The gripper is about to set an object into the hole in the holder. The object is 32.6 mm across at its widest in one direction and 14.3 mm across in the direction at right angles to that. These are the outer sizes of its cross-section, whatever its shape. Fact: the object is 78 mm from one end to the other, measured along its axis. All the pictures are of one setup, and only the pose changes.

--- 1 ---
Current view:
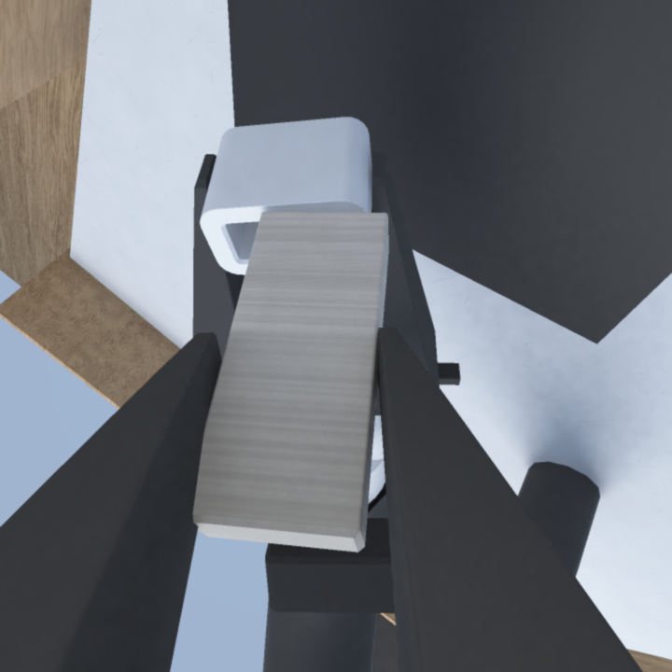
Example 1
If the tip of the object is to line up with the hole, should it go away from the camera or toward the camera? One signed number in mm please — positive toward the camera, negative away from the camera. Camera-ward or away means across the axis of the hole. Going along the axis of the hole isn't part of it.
-7.9

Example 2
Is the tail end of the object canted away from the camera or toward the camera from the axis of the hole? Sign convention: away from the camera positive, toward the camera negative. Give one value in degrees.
+1
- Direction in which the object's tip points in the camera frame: [0.11, -0.84, 0.53]

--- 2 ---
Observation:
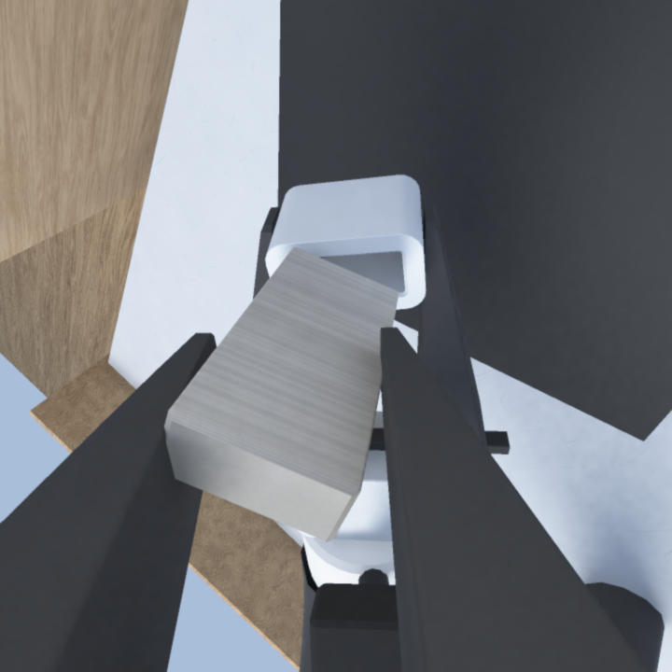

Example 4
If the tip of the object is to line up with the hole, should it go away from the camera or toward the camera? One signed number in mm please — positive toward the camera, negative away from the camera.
+0.9

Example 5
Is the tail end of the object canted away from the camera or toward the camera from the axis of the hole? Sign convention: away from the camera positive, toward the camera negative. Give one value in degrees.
-14
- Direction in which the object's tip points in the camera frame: [0.18, -0.48, 0.86]

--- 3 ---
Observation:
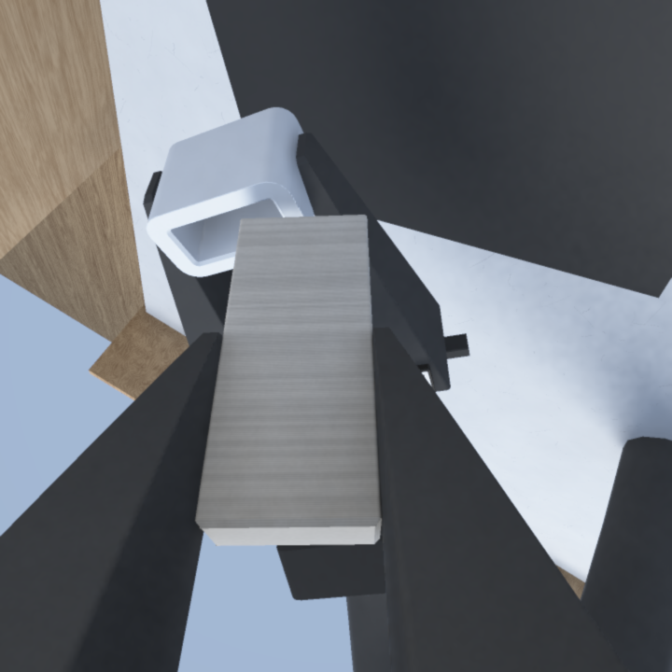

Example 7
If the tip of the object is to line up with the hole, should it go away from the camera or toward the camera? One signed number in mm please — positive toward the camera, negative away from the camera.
-12.5

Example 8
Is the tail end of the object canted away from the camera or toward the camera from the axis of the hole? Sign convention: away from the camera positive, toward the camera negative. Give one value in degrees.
0
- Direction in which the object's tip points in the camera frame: [0.00, -0.82, 0.58]

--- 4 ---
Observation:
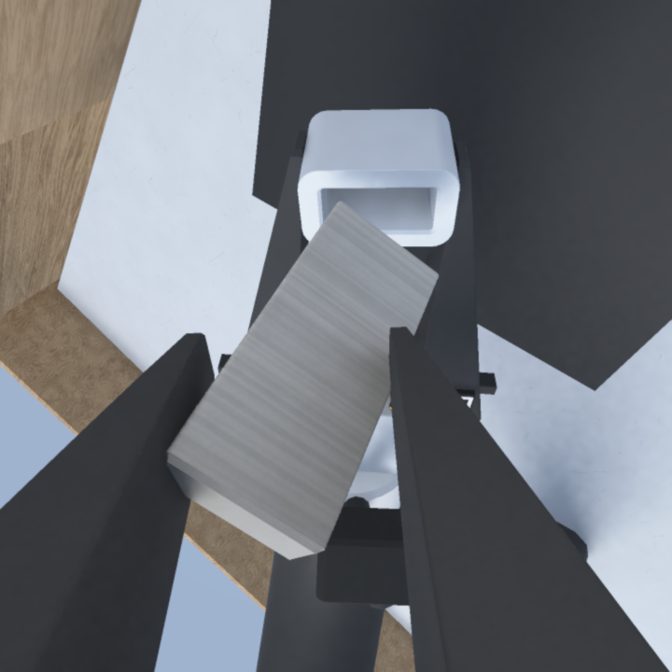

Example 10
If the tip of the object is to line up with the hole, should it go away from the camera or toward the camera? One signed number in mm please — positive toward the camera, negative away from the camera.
0.0
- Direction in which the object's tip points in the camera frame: [0.38, -0.70, 0.60]

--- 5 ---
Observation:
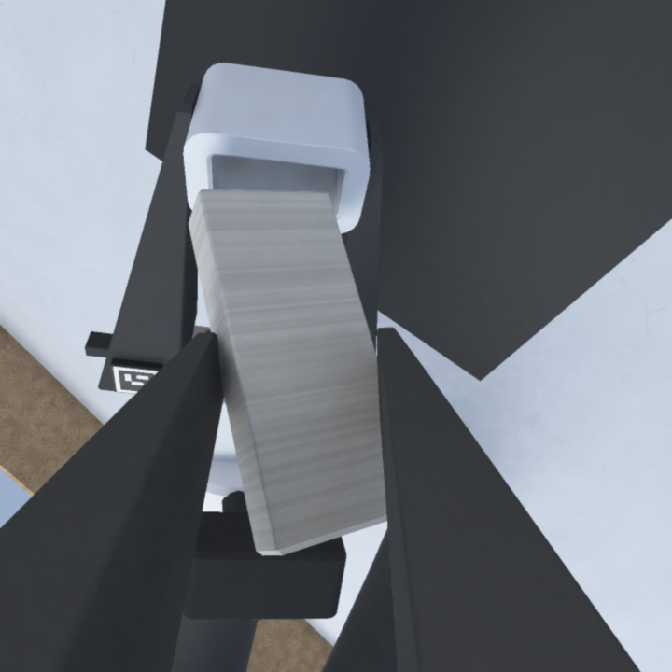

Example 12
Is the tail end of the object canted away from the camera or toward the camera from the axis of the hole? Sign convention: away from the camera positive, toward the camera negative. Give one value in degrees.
+19
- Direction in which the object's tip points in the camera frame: [-0.26, -0.93, 0.27]

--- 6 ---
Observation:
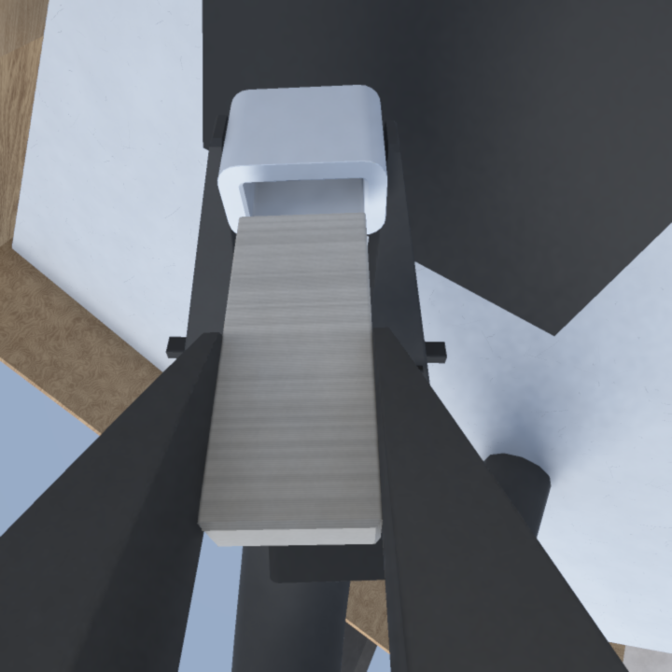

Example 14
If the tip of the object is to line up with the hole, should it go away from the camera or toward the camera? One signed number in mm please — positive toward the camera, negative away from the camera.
0.0

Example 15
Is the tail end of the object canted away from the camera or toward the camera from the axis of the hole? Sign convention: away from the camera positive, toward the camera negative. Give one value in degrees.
0
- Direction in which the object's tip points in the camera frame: [-0.01, -0.83, 0.56]

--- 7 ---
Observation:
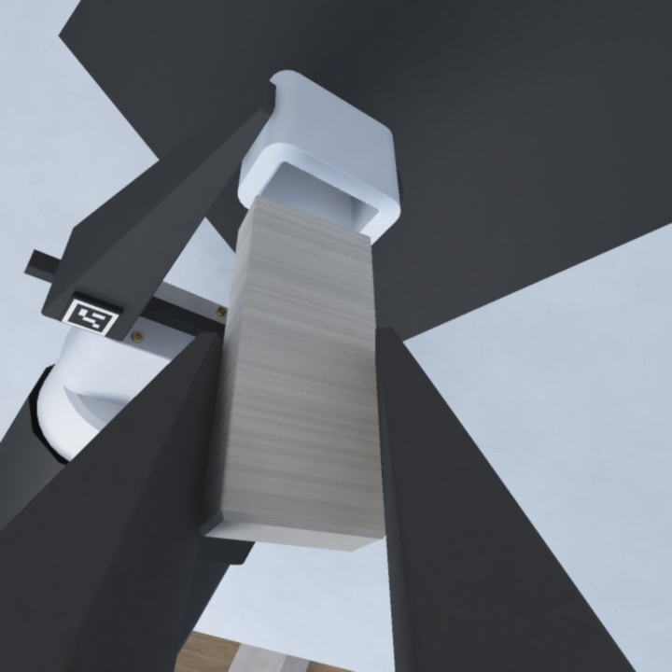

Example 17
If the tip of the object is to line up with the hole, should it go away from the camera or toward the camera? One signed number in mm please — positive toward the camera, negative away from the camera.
-5.7

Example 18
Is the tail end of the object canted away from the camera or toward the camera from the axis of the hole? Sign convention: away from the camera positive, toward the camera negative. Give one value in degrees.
0
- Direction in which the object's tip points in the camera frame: [-0.01, -0.83, 0.56]

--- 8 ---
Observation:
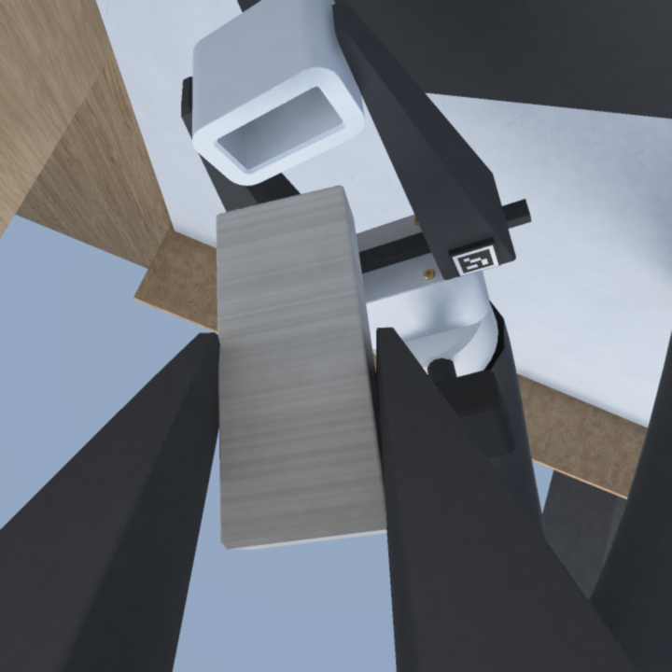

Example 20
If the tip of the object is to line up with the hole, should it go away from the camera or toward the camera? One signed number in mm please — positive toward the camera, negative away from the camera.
0.0

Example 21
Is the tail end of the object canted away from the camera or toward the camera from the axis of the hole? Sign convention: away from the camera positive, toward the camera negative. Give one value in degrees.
0
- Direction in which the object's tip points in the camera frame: [-0.10, -0.91, 0.40]
